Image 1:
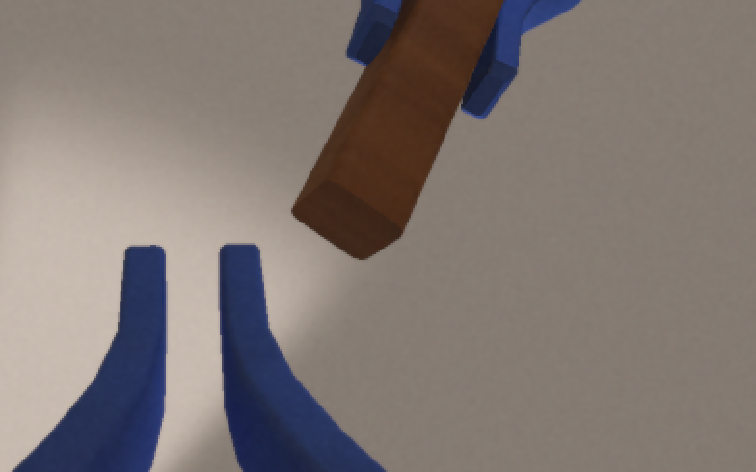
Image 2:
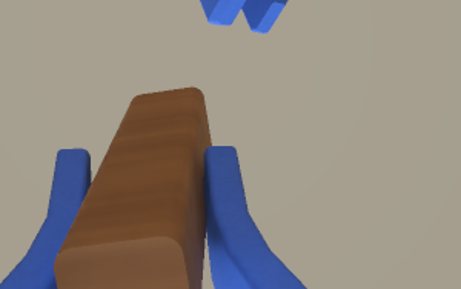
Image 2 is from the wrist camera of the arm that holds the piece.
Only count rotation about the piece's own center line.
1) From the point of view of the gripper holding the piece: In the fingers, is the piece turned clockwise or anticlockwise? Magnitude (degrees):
9° anticlockwise
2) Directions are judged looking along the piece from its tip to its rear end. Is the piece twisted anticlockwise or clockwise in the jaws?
Clockwise
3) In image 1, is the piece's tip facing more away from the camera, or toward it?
Toward
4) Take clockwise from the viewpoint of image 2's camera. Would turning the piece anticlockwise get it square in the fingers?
No
